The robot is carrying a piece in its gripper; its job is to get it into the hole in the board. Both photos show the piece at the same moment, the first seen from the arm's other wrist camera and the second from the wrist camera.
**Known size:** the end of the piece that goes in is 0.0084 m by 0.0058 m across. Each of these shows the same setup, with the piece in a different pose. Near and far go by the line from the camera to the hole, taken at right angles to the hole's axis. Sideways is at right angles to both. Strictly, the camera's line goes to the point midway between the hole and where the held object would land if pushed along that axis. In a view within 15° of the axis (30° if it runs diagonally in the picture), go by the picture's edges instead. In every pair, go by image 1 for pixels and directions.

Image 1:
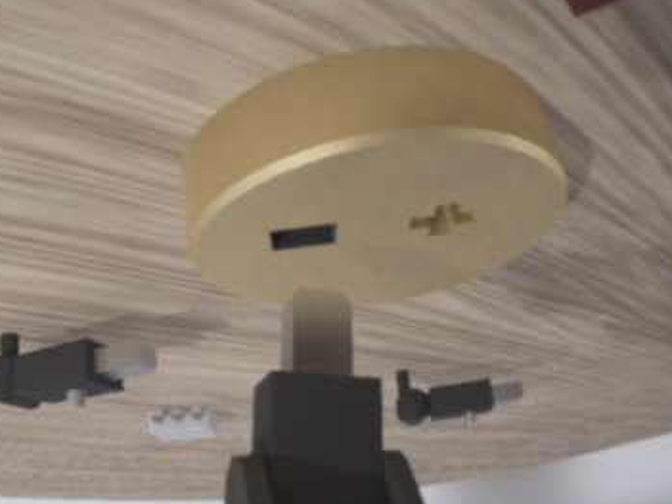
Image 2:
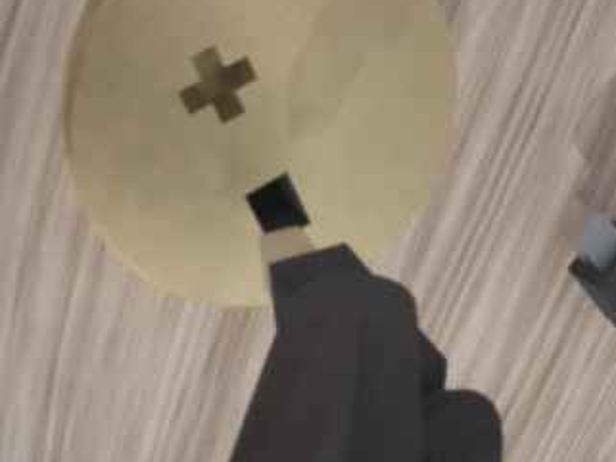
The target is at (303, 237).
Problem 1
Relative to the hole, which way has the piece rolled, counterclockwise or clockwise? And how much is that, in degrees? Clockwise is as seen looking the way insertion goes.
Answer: Clockwise, 18 degrees
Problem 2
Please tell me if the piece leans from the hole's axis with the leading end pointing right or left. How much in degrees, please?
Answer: Right, 6 degrees
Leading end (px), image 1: (315, 295)

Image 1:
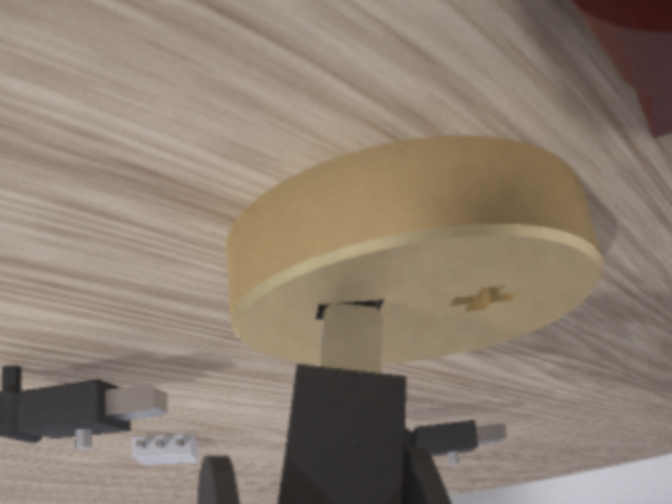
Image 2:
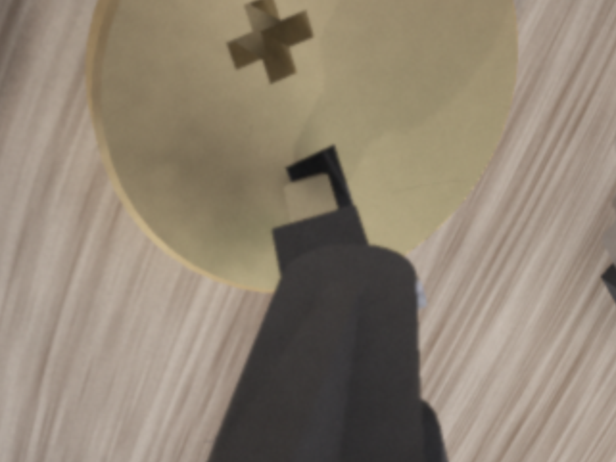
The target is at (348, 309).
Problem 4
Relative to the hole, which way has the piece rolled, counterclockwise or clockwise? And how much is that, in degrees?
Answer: Clockwise, 1 degree
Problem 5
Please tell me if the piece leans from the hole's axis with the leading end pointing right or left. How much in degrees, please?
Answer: Right, 8 degrees
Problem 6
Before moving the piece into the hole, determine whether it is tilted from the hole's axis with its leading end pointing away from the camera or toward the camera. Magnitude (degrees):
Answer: Away, 18 degrees
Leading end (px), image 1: (351, 314)

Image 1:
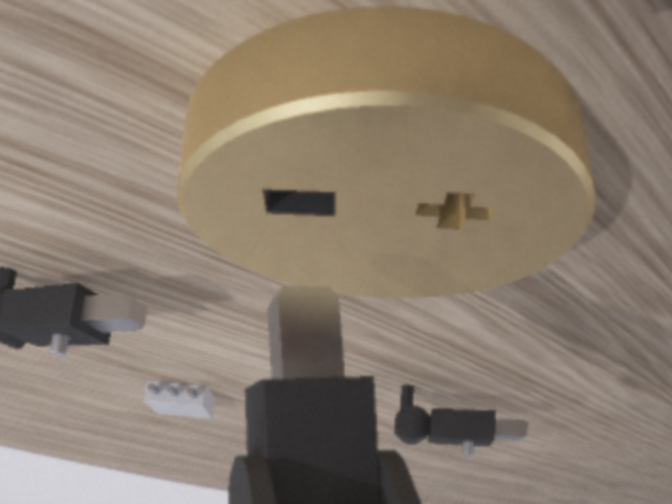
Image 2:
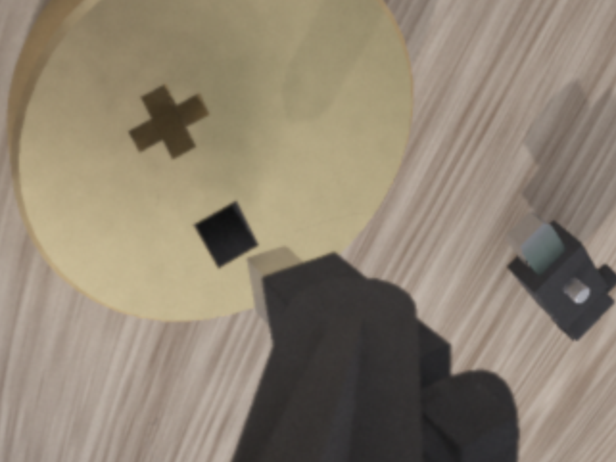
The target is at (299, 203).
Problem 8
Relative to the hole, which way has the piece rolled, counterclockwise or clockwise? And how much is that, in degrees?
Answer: Clockwise, 18 degrees
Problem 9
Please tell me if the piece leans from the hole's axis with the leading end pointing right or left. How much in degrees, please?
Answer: Left, 9 degrees
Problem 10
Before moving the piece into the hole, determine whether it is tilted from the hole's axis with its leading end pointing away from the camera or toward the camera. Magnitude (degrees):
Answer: Toward, 6 degrees
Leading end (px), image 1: (301, 290)

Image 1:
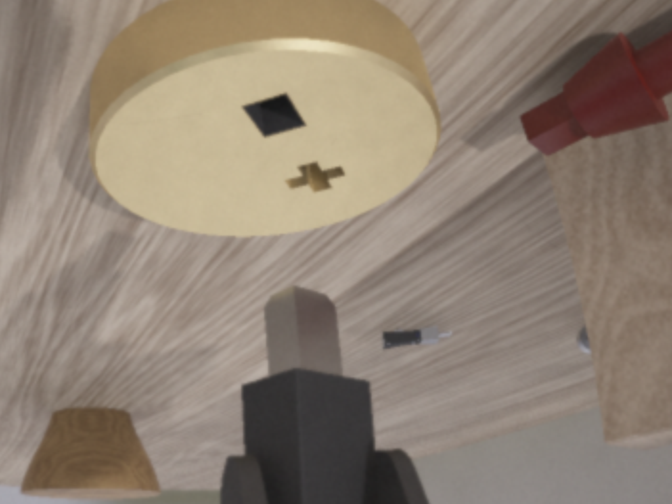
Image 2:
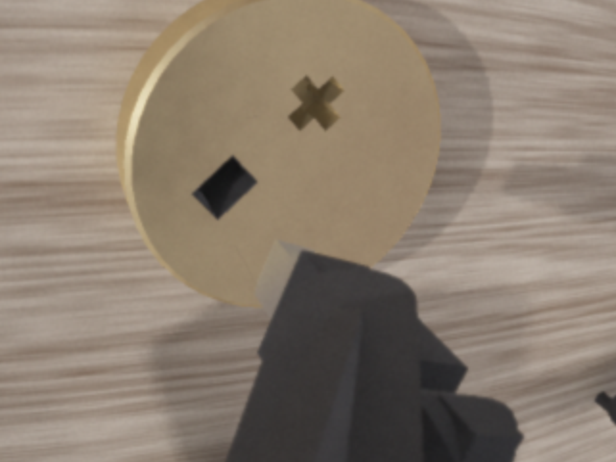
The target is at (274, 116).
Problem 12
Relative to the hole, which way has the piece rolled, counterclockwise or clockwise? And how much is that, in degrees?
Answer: Counterclockwise, 27 degrees
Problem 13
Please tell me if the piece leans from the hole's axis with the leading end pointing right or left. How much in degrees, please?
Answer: 0 degrees
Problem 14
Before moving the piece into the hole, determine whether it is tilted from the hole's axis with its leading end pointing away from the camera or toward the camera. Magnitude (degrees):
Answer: 0 degrees
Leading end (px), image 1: (298, 294)

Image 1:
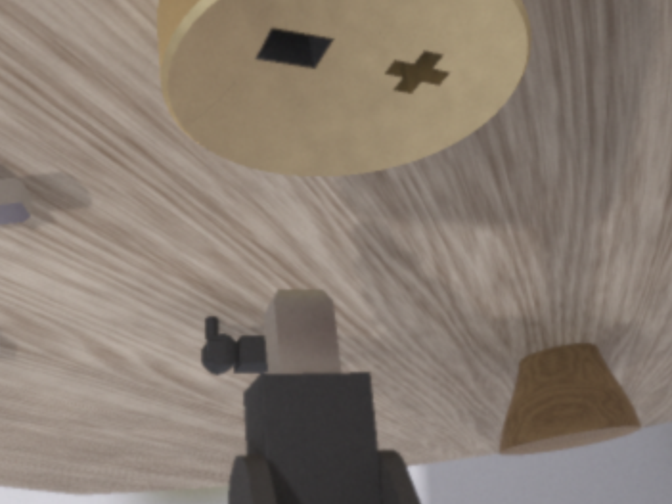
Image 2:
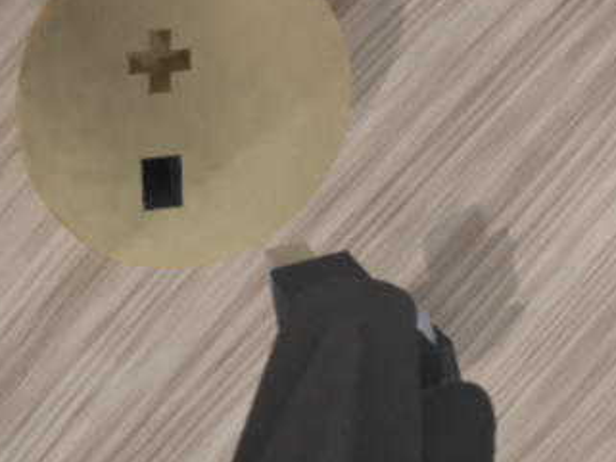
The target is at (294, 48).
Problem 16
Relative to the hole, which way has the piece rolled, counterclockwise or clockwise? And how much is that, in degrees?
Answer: Counterclockwise, 7 degrees
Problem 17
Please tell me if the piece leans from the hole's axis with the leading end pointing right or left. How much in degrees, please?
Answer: Left, 1 degree
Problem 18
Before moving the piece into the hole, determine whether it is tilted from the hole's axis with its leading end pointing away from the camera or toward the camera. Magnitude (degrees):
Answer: Away, 1 degree
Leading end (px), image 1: (296, 296)
